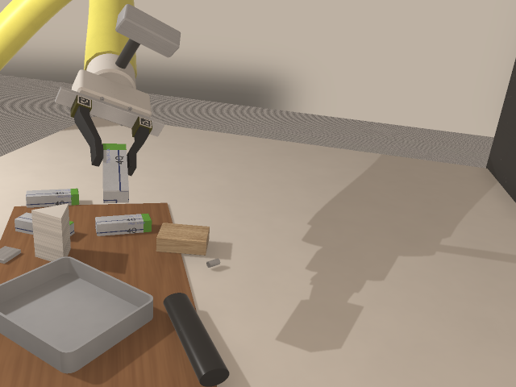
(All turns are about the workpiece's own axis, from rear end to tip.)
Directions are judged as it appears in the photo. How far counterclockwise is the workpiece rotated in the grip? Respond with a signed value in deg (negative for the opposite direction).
+22
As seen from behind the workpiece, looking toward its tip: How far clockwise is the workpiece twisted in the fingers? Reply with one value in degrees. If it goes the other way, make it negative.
+22
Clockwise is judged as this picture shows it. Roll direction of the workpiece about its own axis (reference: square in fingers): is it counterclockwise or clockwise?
counterclockwise
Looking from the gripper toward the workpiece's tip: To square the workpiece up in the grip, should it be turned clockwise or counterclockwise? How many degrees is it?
counterclockwise, 22°
